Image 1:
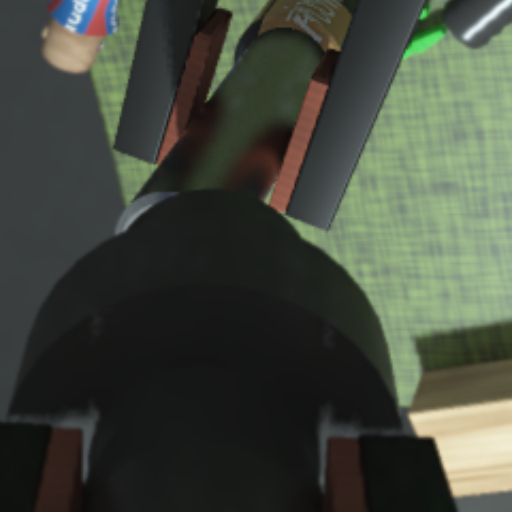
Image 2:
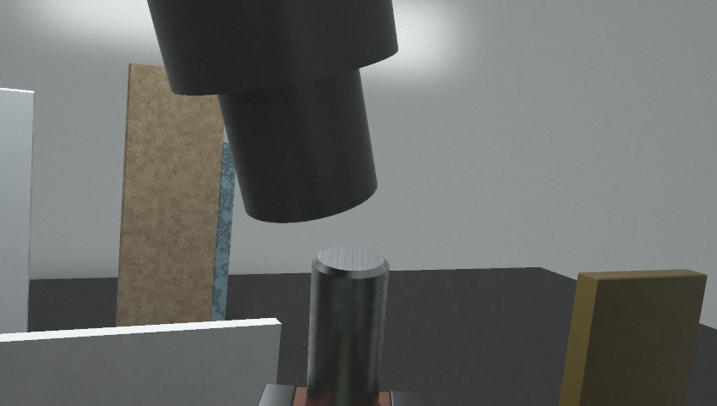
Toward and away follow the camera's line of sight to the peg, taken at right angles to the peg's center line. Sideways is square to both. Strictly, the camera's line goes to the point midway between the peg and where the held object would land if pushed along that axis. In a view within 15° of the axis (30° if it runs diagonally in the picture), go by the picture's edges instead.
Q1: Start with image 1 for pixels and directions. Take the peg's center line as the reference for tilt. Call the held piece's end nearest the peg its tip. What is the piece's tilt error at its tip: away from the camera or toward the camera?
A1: The tip is off by 7° away from the camera.
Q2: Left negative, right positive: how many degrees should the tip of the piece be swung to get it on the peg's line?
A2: 11°
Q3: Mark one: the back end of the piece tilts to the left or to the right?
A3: right
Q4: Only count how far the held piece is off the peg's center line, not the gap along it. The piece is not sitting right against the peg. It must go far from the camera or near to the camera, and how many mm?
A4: Far from the camera, by 5.7 mm.
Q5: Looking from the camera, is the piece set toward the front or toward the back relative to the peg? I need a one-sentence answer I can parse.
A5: It is set toward the front.
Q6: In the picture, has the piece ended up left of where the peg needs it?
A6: No
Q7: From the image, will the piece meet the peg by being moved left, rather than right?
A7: Yes
